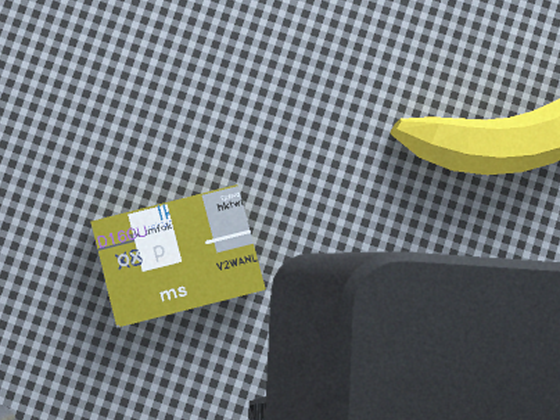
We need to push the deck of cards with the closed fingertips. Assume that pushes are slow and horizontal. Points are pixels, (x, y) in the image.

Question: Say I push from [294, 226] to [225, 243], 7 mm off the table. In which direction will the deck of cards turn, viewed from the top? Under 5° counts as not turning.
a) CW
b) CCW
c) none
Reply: c
